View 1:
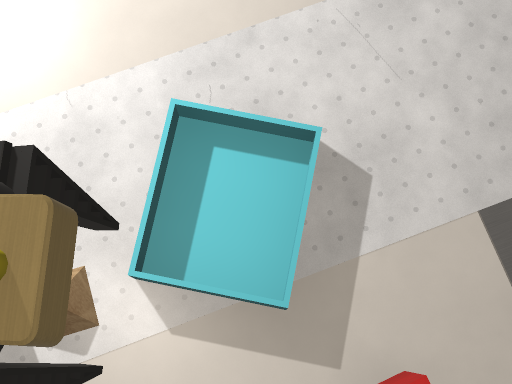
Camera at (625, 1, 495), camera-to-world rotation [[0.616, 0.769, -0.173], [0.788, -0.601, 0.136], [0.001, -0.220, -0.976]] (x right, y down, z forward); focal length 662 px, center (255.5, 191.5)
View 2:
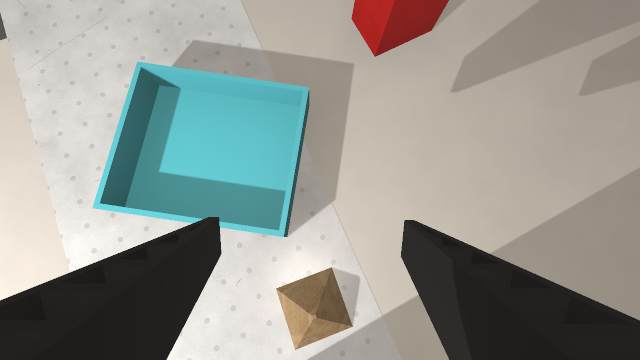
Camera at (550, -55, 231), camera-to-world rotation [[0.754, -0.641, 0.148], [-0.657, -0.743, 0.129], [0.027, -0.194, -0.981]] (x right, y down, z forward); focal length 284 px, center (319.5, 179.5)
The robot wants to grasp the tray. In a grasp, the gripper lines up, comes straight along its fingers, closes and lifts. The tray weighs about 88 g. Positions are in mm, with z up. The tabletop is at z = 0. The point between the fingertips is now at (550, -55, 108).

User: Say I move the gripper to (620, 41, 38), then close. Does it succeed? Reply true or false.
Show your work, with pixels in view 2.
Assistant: Open fingertips: (247, 72) and (350, 75)
Their height above the table: 38 mm
Way in: clear.
Between the pads: nothing. They close 5 mm short of it.
Answer: false
